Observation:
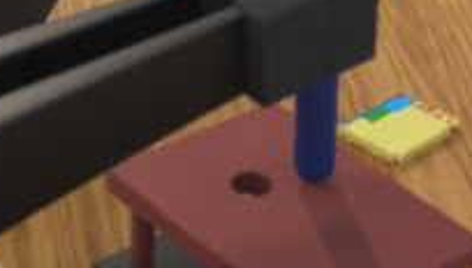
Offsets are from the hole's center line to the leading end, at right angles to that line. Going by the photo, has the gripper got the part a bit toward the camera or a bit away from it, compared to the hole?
A bit away from the camera, 3.0 mm.
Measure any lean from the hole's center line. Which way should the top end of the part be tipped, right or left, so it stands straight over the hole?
It should be tipped right.
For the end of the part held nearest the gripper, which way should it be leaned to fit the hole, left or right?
right
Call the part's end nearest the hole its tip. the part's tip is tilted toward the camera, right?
no
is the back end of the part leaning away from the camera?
no
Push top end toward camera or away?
away
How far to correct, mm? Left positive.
12.1 mm
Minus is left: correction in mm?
-12.1 mm
